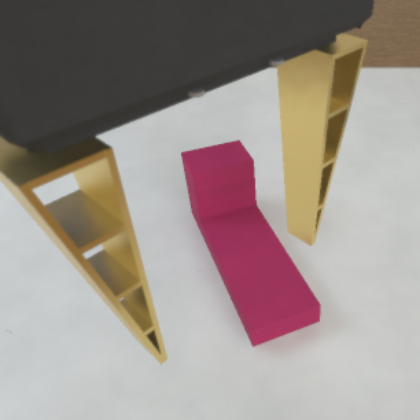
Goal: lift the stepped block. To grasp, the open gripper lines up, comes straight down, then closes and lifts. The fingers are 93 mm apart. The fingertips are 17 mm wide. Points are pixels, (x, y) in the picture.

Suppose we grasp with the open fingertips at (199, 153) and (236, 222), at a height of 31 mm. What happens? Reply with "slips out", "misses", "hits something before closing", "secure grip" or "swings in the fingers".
secure grip
